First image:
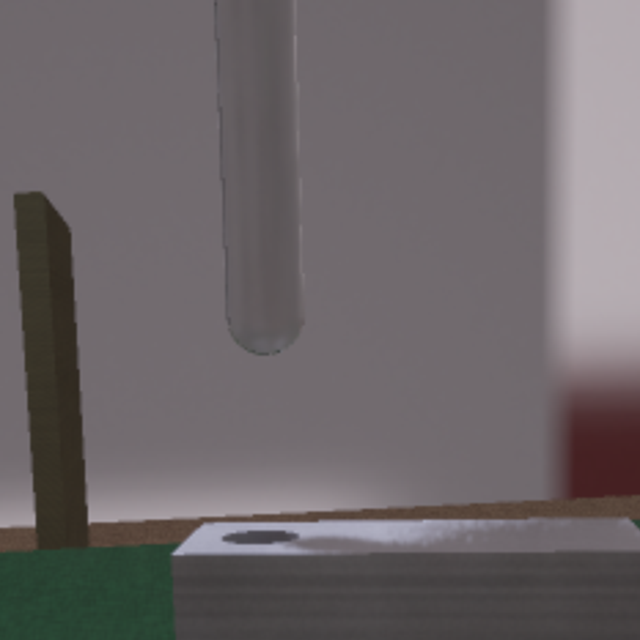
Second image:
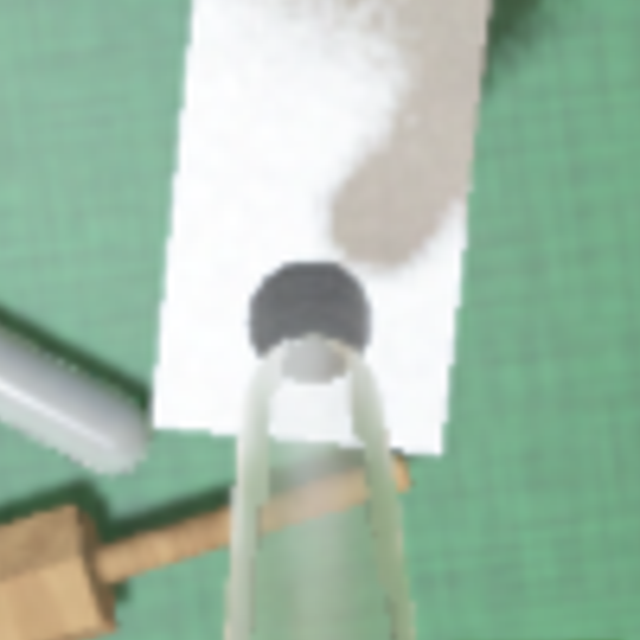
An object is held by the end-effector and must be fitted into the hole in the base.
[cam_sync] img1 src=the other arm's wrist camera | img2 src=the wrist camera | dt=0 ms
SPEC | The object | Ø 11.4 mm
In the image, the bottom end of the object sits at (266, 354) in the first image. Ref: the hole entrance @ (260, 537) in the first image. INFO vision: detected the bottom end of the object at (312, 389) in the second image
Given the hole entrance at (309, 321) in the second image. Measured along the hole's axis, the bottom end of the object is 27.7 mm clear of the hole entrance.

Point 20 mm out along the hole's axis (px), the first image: (255, 406)
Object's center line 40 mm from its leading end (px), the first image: (256, 74)
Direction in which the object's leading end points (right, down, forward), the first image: [0.05, 0.98, 0.17]
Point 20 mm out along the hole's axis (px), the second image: (311, 385)
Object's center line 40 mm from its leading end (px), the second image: (318, 573)
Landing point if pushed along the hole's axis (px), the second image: (309, 301)
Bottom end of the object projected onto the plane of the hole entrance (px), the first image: (272, 536)
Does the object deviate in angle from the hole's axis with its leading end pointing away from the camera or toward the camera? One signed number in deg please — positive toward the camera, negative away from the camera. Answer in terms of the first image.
0
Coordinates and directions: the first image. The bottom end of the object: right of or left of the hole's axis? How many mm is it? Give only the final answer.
Right, 2 mm
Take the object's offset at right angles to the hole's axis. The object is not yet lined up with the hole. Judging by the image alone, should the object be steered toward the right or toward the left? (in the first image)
Toward the left
